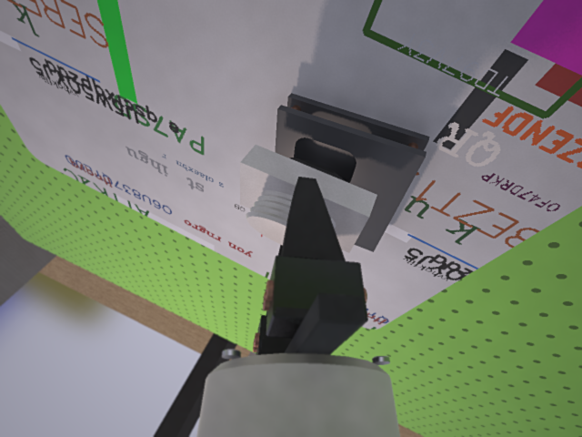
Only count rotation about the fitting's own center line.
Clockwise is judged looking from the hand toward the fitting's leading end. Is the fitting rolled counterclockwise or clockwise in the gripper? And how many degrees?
counterclockwise, 2 degrees

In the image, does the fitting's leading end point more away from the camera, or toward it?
away

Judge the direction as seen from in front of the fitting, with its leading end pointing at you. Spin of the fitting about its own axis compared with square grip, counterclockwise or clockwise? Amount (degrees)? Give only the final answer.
clockwise, 2 degrees
